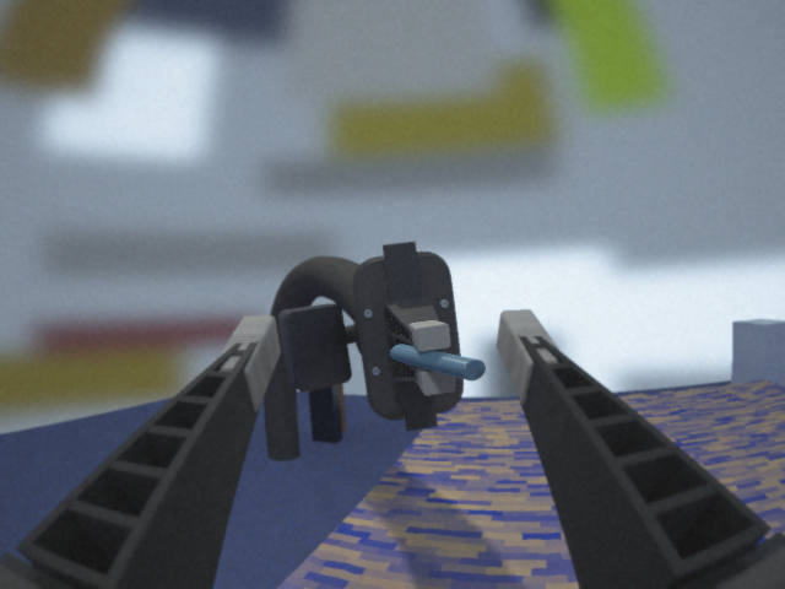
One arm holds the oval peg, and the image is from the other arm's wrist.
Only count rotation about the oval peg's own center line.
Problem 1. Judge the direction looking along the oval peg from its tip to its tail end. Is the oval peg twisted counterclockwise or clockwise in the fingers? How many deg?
Clockwise, 5°
